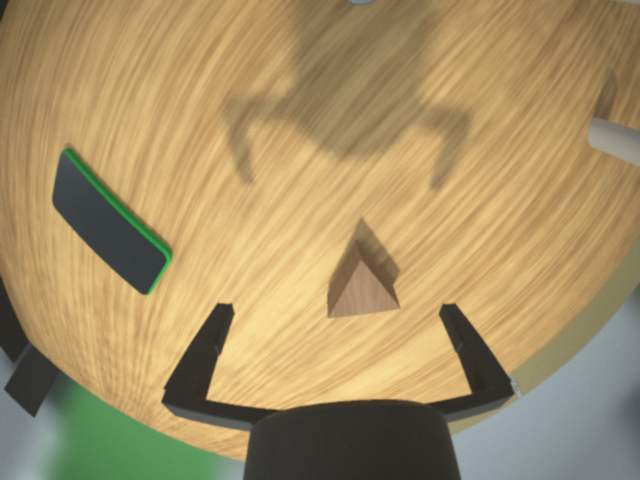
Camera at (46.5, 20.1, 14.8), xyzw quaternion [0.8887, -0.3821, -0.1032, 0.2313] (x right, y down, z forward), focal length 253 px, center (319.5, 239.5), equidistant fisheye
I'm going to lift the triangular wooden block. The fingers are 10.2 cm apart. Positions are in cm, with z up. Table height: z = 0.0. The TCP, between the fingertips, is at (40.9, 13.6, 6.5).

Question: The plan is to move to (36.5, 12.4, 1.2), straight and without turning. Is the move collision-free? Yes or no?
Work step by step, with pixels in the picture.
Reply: Path of the gripper's tip: (340, 312) to (304, 298)
Height above the table: 6.5 cm to 1.2 cm
After 5.2 cm, a finger hits the triangular wooden block at (387, 304).
Answer: No

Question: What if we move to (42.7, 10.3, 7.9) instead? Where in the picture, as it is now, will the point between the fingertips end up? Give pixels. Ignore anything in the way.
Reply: (417, 344)
